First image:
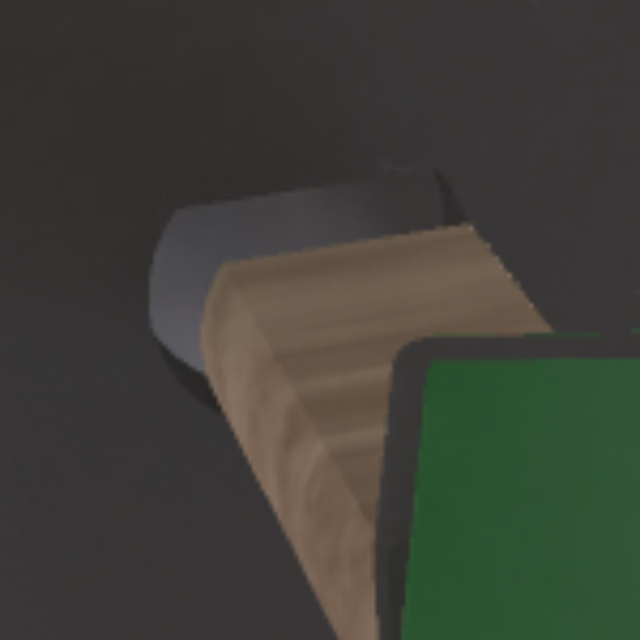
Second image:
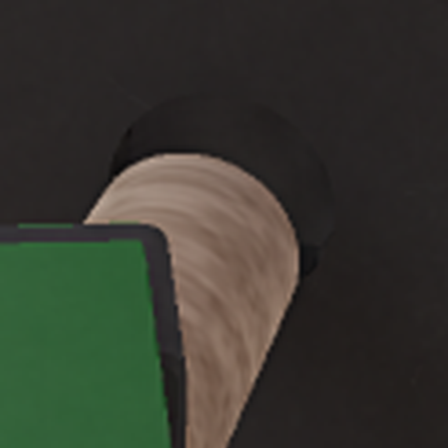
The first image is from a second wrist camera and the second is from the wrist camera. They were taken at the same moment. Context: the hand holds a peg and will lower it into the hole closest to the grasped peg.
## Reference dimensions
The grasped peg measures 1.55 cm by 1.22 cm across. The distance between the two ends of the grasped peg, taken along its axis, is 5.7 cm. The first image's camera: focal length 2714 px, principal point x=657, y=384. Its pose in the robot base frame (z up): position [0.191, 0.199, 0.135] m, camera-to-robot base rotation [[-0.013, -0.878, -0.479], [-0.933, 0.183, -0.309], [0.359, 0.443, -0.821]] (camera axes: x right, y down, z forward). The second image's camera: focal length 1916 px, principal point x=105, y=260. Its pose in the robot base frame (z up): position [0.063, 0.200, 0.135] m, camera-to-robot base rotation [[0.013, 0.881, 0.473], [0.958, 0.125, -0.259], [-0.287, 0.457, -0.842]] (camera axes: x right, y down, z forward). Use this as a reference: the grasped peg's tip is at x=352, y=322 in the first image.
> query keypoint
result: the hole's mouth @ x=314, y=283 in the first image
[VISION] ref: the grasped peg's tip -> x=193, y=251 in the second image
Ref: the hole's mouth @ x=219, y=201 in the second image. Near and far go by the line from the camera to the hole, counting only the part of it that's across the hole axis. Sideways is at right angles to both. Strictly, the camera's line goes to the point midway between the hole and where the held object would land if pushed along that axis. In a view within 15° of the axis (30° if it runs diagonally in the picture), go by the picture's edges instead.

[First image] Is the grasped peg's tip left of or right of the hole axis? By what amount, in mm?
0 mm
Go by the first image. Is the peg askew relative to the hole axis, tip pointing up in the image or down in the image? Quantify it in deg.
0.0°
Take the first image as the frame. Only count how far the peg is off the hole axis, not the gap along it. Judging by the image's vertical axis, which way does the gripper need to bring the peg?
Down
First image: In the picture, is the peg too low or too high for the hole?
It's too high in the picture.
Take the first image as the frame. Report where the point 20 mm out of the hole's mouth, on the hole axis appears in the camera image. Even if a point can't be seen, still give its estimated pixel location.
x=424, y=461
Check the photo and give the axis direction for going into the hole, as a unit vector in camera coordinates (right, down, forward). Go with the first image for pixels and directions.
[-0.36, -0.44, 0.82]
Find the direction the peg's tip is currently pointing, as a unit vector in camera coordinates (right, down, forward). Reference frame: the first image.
[-0.36, -0.44, 0.82]
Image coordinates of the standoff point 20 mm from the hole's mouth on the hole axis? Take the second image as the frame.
x=148, y=332
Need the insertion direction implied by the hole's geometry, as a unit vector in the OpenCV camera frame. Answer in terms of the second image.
[0.29, -0.46, 0.84]
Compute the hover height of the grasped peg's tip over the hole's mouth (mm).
7
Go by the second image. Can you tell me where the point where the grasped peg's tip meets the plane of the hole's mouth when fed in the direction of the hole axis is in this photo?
x=215, y=211
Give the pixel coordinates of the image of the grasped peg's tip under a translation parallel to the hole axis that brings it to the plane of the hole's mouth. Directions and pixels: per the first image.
x=318, y=268
